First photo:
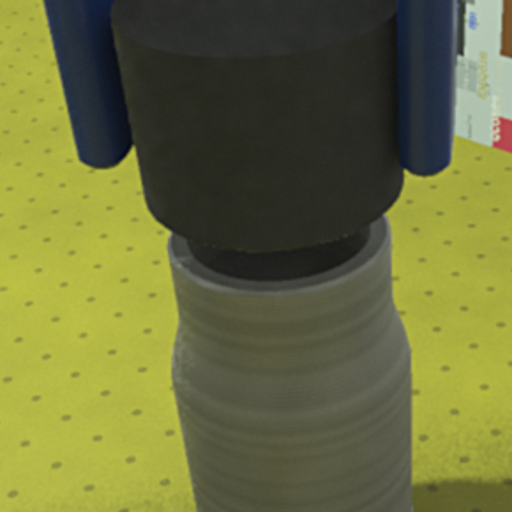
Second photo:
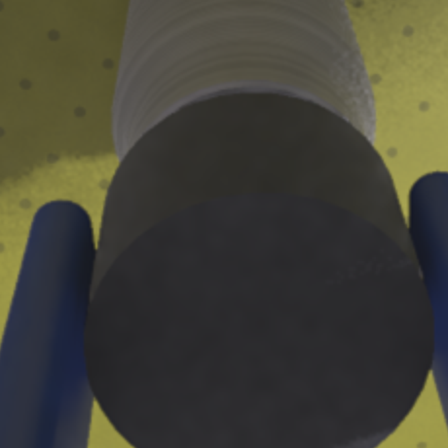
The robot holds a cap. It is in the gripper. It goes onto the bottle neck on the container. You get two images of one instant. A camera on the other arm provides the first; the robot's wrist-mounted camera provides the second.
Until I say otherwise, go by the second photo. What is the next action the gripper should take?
It's lined up and straight, so guide it straight on.
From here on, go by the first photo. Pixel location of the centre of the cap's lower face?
(274, 183)
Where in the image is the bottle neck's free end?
(279, 230)
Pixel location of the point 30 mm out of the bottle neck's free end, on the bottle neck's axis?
(260, 33)
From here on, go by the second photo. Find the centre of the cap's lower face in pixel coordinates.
(252, 228)
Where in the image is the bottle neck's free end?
(250, 199)
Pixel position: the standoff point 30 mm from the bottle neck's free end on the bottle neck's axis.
(259, 326)
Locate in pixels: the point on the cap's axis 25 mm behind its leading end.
(260, 340)
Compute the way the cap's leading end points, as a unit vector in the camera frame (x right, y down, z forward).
[-0.07, -0.41, 0.91]
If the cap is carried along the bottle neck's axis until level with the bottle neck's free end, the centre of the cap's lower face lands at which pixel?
(250, 199)
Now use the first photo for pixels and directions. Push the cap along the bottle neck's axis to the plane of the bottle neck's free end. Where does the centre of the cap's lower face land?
(279, 231)
